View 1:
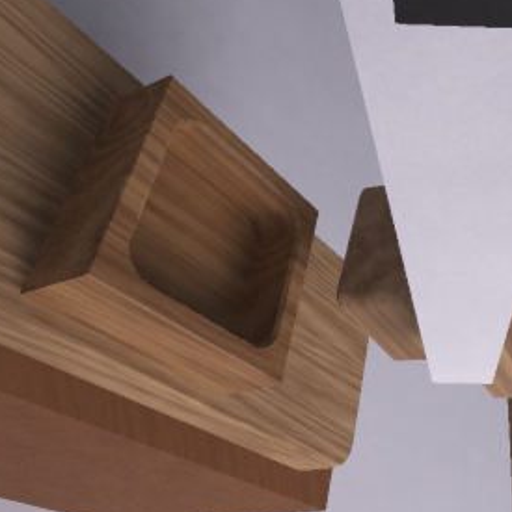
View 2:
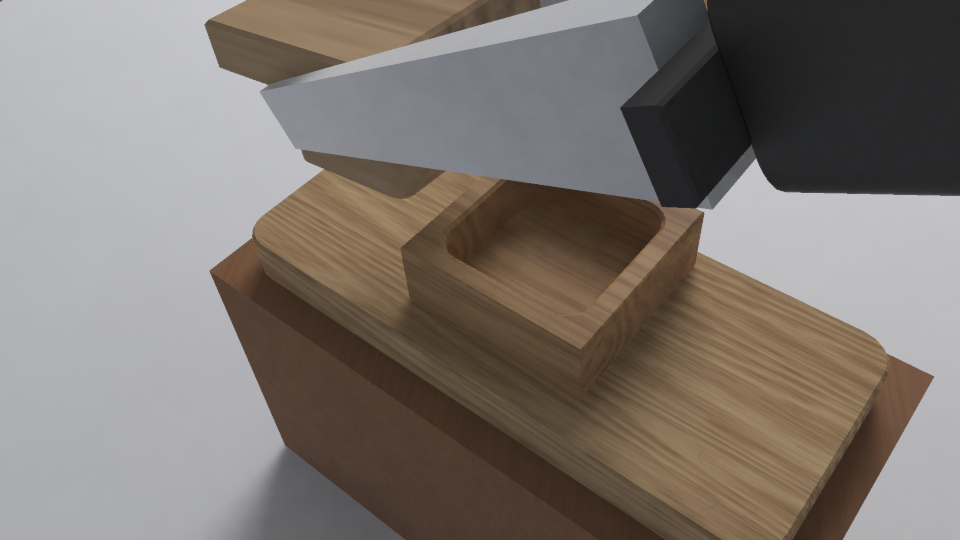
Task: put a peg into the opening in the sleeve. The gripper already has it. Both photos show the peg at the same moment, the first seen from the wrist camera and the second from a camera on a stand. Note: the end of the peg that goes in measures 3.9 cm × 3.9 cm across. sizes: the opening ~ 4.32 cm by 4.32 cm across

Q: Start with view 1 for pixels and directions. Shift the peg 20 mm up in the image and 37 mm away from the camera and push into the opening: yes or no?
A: No. That move goes the wrong way. Tilt the peg's rear end 7° up in the image and 4° towards the camera, pivoting on its leading end. Shift the peg 20 mm up in the image and 37 mm towards the camera. Then slide it straight in.
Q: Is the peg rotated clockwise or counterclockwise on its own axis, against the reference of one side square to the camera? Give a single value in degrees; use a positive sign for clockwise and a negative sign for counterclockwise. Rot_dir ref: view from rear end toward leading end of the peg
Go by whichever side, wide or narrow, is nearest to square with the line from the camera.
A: 34
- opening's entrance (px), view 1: (229, 235)
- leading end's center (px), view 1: (378, 276)
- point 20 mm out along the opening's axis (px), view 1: (294, 216)
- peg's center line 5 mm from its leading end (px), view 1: (394, 275)
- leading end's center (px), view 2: (402, 144)
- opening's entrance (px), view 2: (553, 229)
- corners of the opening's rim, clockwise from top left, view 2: (433, 243), (535, 152), (671, 215), (574, 322)
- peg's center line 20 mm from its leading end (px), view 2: (387, 74)
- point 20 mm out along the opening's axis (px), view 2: (553, 169)
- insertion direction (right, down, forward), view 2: [0.06, 0.67, 0.74]
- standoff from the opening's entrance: 14 mm
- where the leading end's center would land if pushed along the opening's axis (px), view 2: (409, 185)
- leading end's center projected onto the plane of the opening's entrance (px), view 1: (337, 286)
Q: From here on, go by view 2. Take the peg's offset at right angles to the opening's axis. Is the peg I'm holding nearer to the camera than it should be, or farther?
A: It's farther than it should be.
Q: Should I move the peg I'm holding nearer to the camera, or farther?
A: I should move it nearer.
